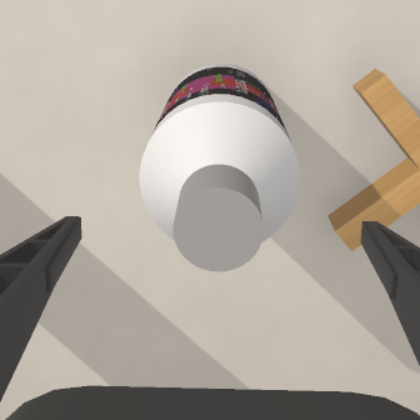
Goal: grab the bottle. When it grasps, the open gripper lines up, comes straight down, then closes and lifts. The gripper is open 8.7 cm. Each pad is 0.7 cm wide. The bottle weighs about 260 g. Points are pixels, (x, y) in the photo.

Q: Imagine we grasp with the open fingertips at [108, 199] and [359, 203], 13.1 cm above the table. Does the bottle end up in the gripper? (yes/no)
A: yes
